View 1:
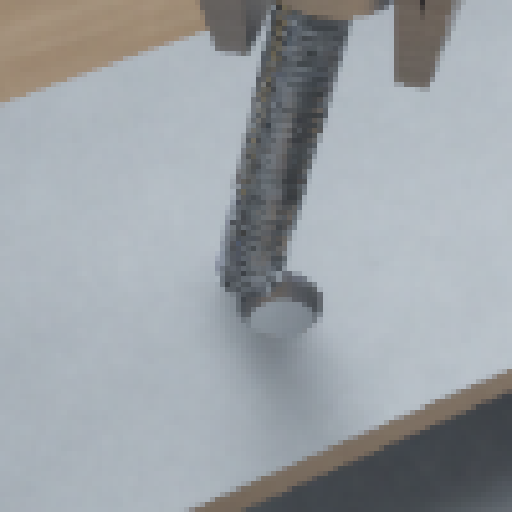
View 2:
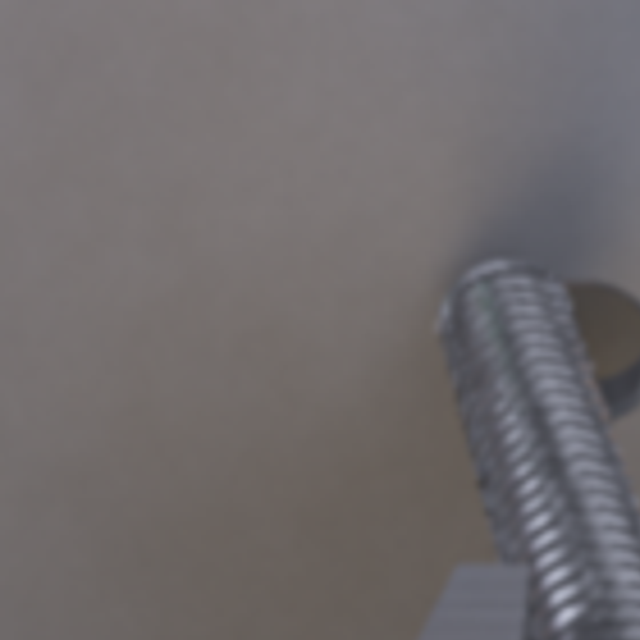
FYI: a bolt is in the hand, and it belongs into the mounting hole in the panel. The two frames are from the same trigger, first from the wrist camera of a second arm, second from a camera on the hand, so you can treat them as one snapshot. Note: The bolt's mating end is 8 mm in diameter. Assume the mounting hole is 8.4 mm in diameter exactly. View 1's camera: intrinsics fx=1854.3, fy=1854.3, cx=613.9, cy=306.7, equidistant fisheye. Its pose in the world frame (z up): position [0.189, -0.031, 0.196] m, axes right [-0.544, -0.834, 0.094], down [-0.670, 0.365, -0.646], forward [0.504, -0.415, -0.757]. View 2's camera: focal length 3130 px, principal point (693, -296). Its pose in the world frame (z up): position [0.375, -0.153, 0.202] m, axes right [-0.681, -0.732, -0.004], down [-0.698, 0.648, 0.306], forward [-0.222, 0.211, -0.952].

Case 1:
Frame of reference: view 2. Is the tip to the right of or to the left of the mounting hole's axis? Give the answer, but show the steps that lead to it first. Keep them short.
Tip at (503, 316), mounting hole at (583, 353)
Gap along the axis ≈ 0.9 mm
Pushed straight in, it lands at (504, 308)
Its miss has a component of 83.3 px to the left
Scale that way ≈ 17.04 px/mm
Offset = 83.3 / 17.04 = 4.9 mm
Answer: left
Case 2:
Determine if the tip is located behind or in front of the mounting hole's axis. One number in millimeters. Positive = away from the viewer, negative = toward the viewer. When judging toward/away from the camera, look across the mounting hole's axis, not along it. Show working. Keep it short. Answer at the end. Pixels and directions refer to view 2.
View 2: tip at (503, 316), mounting hole at (583, 353)
View 1: tip at (248, 271), mounting hole at (280, 304)
Let g be the gap along the axis, d the offset away from view 2's camera, and s the offset to the right in view 2
s ≈ -4.9 mm
In view 2 it looks -1.8 mm out along the axis: 0.49 g + 0.87 d + 0.02 s = -1.8
In view 1 it looks 3.9 mm out along the axis: 0.65 g - 0.69 d - 0.32 s = 3.9
Solving: g = 0.9 mm, d = -2.5 mm
Answer: -2.5
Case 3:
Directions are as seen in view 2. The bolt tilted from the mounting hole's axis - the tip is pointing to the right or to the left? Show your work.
Tip at (503, 316)
30 mm back along its center line: (595, 618)
If it were straight, that would be at (465, 616)
The difference has a component of 130.0 px to the right
At about 20.29 px/mm, that's 130.0 / 20.29 = 6.4 mm
Its tail end leans asin(6.4 / 30) = 12° that way, so its tip points to the left
Answer: left
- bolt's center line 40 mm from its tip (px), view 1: (310, 25)
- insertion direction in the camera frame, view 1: [-0.09, 0.65, 0.76]
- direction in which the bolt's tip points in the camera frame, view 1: [-0.30, 0.58, 0.76]
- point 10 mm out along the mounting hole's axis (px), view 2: (576, 443)
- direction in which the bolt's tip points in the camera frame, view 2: [-0.21, -0.32, 0.92]
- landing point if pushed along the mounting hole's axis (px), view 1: (249, 277)
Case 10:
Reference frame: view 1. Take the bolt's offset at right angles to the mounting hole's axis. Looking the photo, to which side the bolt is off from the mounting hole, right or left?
Left
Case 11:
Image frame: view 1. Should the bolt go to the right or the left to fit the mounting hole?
It should go to the right.
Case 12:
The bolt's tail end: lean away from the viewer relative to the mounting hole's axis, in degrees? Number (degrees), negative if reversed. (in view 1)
-5
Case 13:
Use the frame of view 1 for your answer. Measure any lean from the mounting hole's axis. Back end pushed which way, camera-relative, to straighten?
Away from the camera.
